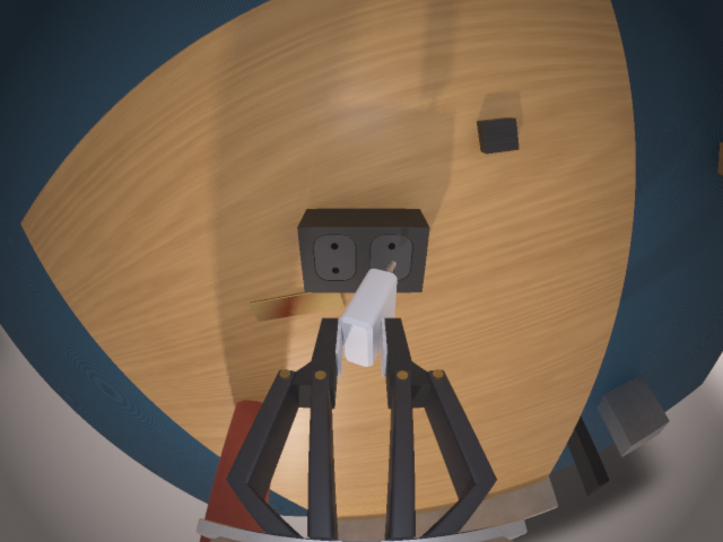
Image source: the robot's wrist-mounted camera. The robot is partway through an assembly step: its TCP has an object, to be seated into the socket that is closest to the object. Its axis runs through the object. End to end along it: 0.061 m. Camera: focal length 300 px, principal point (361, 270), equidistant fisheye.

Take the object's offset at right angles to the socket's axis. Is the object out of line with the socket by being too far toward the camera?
No
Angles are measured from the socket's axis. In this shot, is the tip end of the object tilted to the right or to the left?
It's tilted to the right.
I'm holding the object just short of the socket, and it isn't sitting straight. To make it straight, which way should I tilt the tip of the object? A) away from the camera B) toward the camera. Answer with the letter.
A
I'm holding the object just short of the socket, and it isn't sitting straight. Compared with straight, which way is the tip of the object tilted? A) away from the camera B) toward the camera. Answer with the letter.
B
